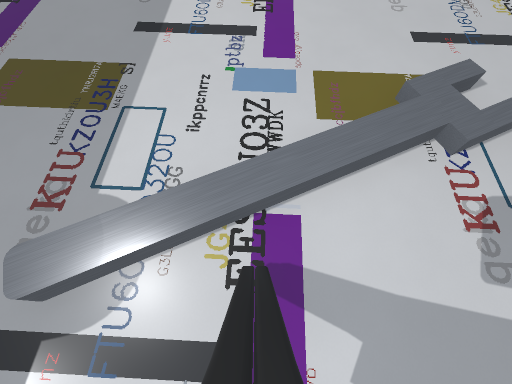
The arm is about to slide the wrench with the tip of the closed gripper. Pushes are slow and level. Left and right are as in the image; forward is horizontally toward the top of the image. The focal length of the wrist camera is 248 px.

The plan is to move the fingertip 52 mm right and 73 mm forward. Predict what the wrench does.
It slides along with almost no turn.

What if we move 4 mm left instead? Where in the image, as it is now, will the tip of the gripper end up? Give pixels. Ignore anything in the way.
(245, 275)

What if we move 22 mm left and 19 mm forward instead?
(208, 235)
